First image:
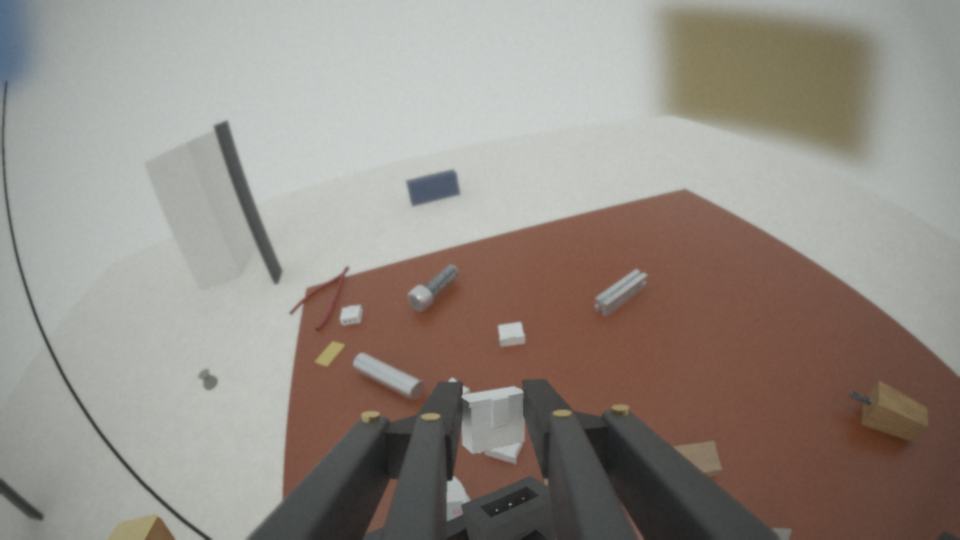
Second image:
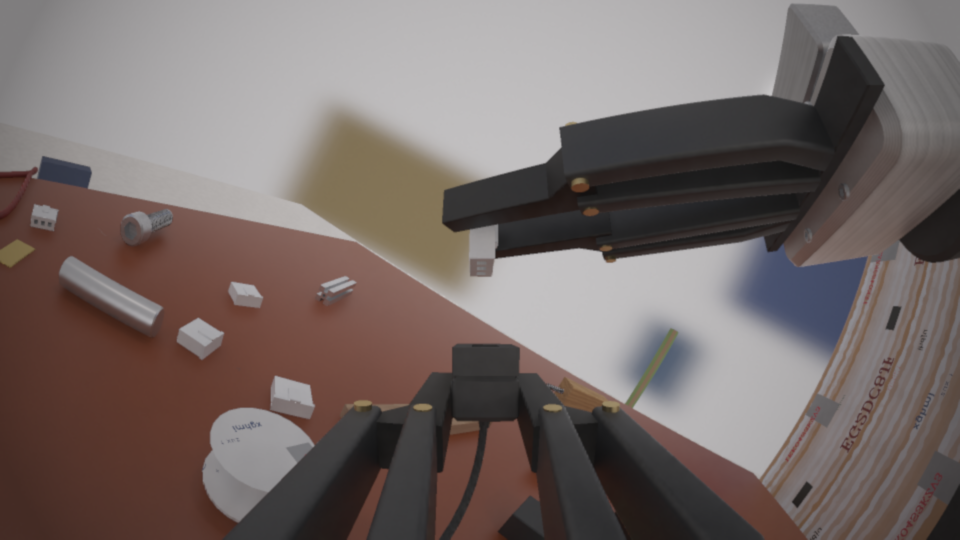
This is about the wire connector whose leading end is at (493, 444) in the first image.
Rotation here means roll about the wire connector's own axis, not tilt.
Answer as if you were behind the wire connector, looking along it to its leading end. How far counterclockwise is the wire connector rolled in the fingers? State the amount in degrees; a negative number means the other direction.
27
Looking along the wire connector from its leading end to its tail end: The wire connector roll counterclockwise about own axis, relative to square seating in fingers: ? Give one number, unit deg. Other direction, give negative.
-27
